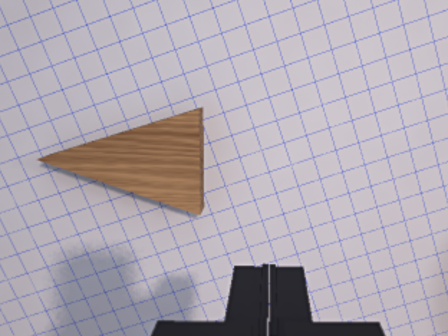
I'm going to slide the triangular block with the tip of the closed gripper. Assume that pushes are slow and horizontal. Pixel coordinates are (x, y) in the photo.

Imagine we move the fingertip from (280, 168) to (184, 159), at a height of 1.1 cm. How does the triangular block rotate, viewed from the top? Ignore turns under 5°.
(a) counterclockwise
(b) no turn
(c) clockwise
b
